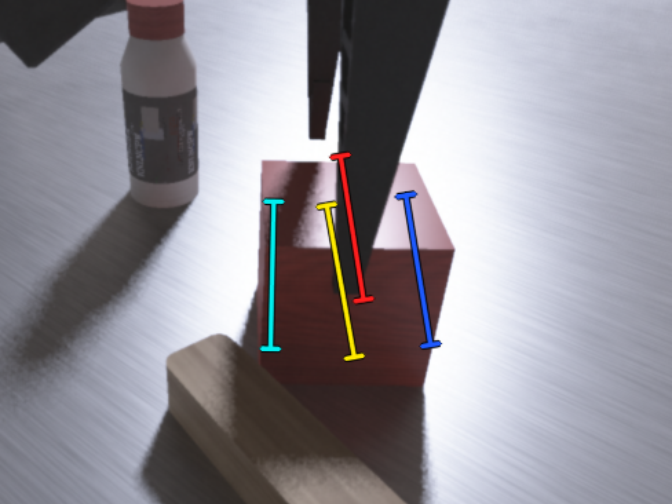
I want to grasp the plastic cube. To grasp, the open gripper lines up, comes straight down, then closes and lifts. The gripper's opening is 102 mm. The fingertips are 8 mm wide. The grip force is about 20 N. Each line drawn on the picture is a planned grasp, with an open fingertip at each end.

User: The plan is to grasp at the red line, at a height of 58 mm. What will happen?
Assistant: It's held firmly, and lifts cleanly.
